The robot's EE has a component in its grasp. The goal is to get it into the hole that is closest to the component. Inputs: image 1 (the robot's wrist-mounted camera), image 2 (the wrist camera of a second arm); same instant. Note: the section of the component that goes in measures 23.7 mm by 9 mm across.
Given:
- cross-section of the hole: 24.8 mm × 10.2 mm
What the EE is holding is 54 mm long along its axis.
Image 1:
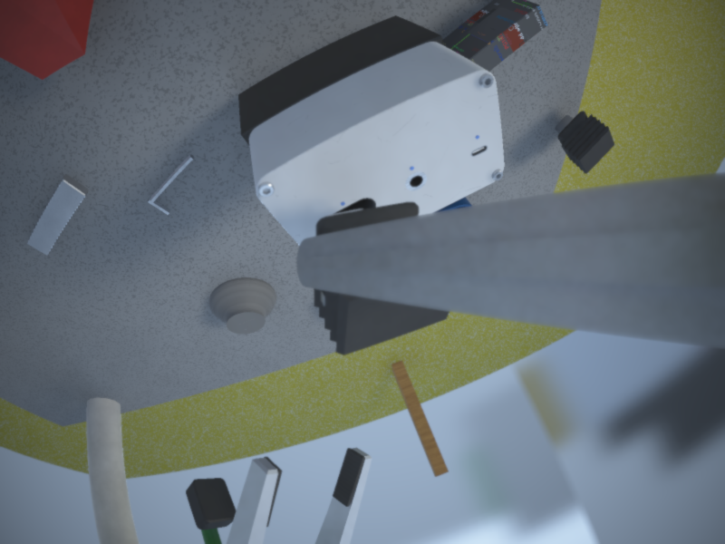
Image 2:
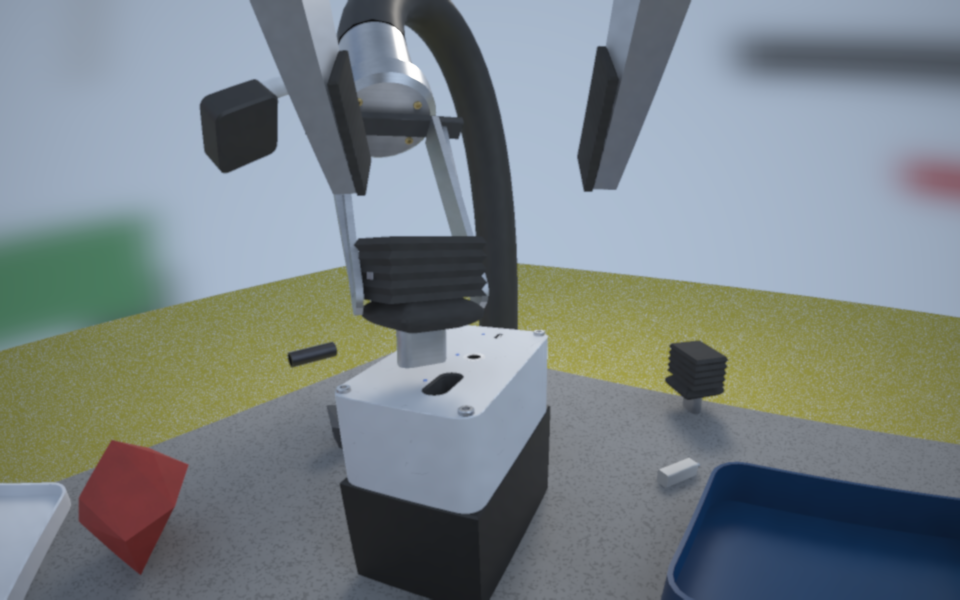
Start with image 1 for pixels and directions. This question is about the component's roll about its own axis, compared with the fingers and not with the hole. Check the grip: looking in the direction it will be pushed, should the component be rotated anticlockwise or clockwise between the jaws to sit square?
It should be rotated clockwise between the jaws.
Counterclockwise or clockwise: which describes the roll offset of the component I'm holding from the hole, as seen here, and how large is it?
Clockwise, 29°.
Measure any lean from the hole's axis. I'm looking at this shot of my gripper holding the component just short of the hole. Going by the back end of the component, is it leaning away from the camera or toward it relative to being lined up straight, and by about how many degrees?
Toward the camera, 3°
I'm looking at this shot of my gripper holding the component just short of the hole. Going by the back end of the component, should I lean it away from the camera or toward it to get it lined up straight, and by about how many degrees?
Away from the camera, 3°
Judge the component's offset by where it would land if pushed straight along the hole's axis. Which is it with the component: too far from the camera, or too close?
Too close to the camera, 7.9 mm.
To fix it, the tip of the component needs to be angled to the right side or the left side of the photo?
It needs to be angled to the right side.
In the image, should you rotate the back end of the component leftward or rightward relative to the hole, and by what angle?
Leftward, 8°
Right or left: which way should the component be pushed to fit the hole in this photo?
It should be pushed to the right.
